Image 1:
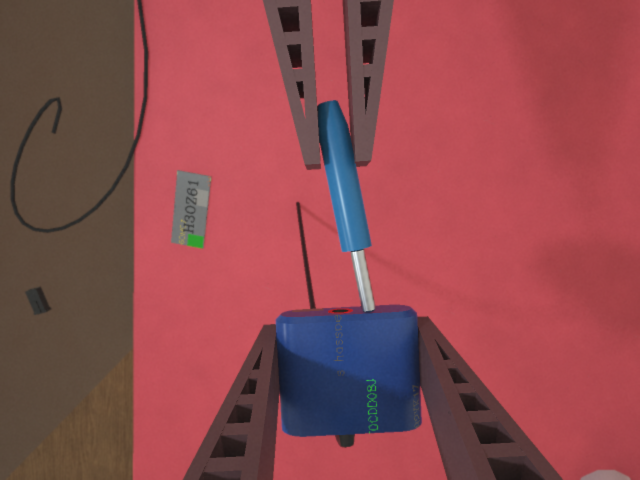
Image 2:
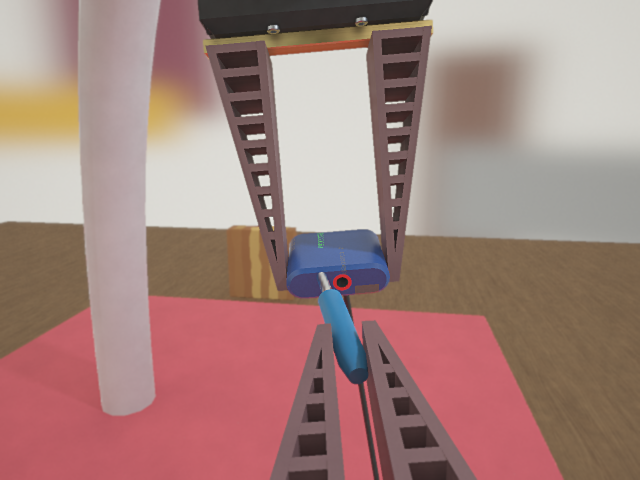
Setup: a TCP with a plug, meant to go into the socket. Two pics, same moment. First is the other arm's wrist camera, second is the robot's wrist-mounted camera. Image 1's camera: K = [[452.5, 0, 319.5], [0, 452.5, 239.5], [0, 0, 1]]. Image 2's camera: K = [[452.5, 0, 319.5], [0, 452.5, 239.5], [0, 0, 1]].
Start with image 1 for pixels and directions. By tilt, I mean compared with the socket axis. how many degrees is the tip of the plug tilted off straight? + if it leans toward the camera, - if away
-2.4°
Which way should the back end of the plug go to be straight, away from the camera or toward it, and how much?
Away from the camera, 2.4 degrees.
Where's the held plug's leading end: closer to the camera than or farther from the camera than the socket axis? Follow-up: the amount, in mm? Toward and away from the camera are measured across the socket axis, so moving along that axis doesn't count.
Closer, 3 mm
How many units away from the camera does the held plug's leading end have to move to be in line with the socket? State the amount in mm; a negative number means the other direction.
3
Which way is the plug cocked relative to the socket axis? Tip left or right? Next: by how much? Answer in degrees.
Right, 8.4 deg
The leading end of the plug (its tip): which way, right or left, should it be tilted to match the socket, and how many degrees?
Left, 8.4°
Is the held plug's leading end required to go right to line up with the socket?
No
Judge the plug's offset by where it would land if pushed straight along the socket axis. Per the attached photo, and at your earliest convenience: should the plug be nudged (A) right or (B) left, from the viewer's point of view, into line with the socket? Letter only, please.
B
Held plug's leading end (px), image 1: (369, 311)
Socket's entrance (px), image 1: (340, 311)
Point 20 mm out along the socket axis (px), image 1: (336, 241)
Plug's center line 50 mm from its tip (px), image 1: (333, 133)
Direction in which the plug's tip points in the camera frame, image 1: [0.20, 0.98, 0.07]
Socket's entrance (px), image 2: (342, 282)
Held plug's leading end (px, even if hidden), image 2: (321, 276)
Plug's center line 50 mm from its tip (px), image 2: (351, 357)
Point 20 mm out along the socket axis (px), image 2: (346, 312)
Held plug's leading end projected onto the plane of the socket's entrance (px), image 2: (321, 275)
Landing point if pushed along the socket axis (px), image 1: (369, 312)
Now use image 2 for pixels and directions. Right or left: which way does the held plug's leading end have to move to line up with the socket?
Right
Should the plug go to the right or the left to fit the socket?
It should go to the right.
